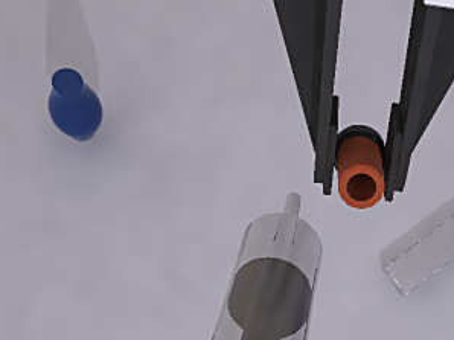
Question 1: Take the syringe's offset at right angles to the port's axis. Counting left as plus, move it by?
-16 mm

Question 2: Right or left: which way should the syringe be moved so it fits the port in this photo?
right

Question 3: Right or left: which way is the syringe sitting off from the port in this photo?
left

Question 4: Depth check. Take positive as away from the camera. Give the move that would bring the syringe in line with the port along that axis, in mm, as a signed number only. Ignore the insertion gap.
-3

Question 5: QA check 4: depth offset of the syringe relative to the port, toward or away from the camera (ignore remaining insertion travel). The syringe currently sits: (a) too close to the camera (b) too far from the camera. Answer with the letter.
b

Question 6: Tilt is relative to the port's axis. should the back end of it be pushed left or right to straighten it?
right

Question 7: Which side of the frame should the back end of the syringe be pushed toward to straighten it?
Right

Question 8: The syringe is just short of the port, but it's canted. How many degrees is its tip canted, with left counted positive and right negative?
-4.1°

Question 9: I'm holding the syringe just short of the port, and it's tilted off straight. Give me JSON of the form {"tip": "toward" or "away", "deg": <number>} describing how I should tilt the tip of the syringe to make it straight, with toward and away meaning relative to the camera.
{"tip": "away", "deg": 5.8}

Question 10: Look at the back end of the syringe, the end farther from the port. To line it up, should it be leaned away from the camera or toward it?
Toward it

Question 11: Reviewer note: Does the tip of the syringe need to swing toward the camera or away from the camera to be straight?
The tip needs to swing 5.8° away from the camera.
